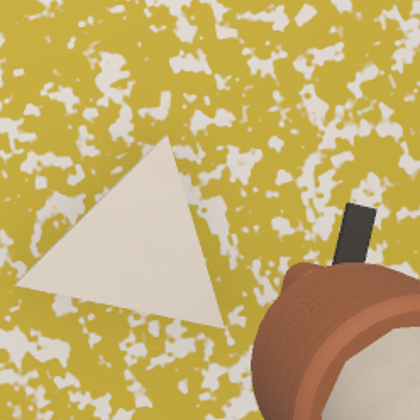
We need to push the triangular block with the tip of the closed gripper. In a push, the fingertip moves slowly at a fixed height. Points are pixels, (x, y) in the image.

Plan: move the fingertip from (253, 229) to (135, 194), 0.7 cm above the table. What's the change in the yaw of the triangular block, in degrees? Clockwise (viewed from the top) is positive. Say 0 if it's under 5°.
-31

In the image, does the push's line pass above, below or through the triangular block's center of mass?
Above it

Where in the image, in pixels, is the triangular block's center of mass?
(134, 247)

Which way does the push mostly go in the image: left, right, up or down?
left
